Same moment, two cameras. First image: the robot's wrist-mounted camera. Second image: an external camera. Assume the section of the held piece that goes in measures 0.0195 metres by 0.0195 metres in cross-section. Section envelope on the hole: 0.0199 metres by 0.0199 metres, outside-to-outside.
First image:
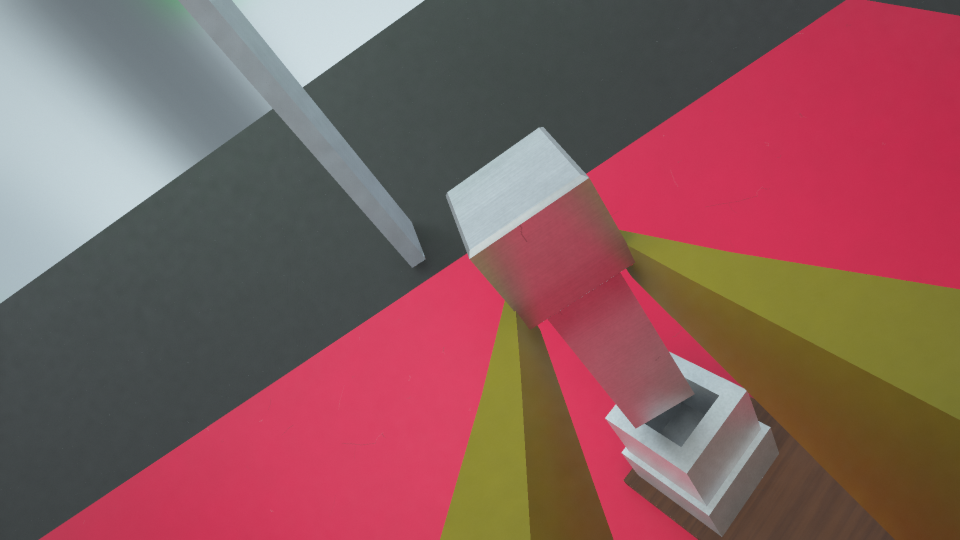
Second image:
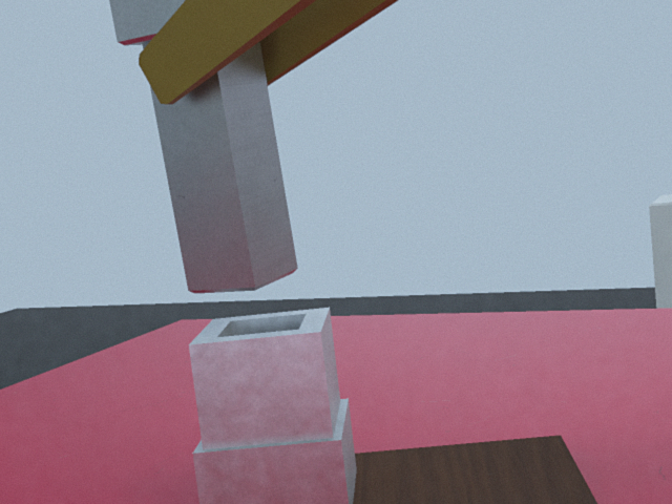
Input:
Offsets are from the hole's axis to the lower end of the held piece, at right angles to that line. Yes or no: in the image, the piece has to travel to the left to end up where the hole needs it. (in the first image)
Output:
No
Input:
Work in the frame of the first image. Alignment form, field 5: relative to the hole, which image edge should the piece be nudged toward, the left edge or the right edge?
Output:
Right edge
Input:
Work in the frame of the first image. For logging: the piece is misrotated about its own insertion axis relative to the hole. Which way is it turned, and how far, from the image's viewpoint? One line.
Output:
clockwise 25 degrees
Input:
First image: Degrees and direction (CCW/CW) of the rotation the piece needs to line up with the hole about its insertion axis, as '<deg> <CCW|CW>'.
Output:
25 CCW
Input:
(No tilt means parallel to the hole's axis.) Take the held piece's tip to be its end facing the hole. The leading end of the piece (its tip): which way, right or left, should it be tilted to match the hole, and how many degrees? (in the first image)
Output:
Left, 3°
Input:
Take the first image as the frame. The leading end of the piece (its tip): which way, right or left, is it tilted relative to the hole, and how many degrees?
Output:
Right, 3°
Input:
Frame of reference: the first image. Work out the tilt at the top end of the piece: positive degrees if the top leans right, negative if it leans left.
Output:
-3°
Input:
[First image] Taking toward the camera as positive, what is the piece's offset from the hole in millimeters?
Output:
-1.4 mm
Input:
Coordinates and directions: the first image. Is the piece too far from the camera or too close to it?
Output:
Too far from the camera, by 1.4 mm.
